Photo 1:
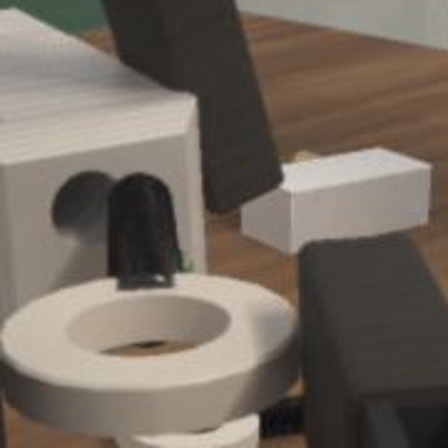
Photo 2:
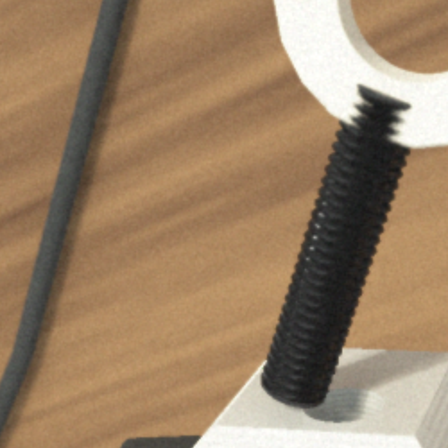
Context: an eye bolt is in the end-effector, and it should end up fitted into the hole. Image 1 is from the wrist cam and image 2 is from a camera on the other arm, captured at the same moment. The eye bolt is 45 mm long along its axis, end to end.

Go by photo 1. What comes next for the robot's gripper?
Swing the eye bolt's back end 22° right, pivoting on its tip. Shift the eye bolt 4 mm left. Then push it straight in.
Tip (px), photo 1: (139, 202)
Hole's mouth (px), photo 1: (88, 208)
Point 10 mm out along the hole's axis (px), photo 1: (132, 240)
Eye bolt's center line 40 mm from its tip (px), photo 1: (152, 381)
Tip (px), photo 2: (292, 390)
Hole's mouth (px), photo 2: (343, 404)
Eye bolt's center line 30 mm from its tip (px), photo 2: (402, 52)
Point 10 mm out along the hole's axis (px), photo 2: (335, 293)
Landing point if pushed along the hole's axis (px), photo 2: (293, 402)
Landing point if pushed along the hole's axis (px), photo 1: (134, 199)
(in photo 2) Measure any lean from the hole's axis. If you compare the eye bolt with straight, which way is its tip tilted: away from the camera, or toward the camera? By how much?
Away from the camera, 7 degrees
